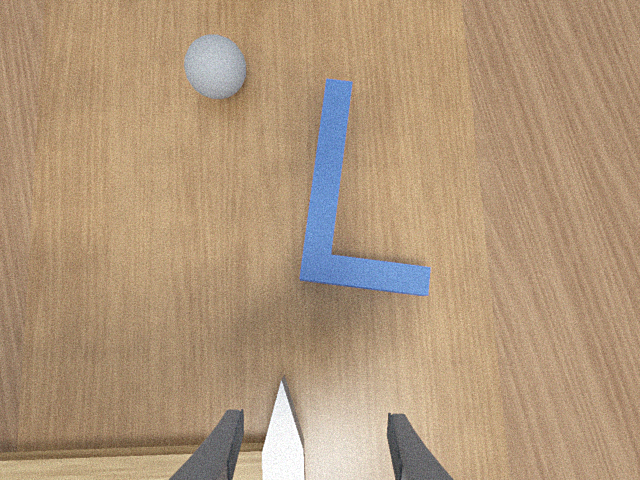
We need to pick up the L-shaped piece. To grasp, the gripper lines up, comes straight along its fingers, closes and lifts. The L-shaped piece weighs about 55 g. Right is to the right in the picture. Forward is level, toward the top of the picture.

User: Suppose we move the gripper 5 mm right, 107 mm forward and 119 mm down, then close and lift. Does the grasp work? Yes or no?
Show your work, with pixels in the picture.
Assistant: Open fingertips: [284, 207] and [363, 209]
Their height above the table: 13 mm
Way in: clear.
The fingers overlap it by 6 mm from their tips.
Width at the pads: 18 mm
Once gripped, the pads press on it about 5° from head-on.
Weight: about 55 g
Center of mass: [342, 209]
The pads can hold that.
Answer: Yes

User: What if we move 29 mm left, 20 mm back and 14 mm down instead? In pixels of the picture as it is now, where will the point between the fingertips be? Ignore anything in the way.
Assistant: [241, 468]

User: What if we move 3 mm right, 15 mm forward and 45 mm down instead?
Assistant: [322, 363]

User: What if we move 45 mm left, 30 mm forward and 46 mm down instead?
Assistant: [221, 331]
